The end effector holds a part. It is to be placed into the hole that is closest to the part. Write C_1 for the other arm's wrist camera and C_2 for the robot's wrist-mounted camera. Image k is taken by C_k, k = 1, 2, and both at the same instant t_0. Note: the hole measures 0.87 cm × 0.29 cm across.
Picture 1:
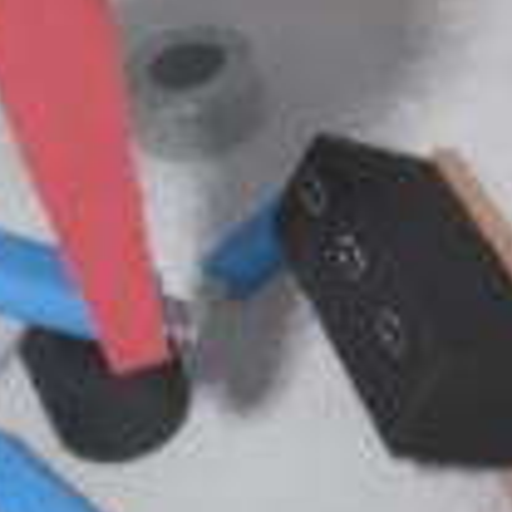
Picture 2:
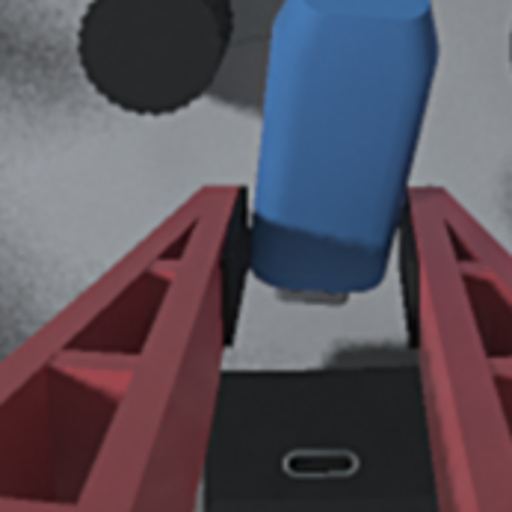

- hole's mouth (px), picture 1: [391, 330]
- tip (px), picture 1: [195, 321]
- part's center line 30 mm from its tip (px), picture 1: [20, 277]
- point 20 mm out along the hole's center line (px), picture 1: [292, 315]
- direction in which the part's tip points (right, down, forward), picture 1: [0.82, 0.28, 0.49]
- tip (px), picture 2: [310, 296]
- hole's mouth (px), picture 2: [320, 463]
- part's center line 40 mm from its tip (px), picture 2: [352, 60]
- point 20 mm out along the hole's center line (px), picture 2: [317, 395]
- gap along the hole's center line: 36.5 mm
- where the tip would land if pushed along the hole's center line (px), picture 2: [317, 437]
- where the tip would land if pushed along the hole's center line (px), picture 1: [381, 349]

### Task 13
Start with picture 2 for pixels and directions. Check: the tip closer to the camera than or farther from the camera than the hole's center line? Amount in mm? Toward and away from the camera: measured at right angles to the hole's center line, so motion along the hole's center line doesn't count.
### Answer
farther, 4.1 mm

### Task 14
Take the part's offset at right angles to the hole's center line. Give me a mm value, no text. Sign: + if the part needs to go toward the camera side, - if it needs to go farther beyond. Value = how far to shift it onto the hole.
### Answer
4.1

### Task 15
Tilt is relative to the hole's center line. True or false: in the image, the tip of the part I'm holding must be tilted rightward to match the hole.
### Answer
True

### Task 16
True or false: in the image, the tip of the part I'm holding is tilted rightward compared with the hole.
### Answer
False

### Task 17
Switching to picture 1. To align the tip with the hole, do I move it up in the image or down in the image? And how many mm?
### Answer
up, 3.5 mm

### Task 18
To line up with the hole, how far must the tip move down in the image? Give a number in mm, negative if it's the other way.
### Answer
-3.5
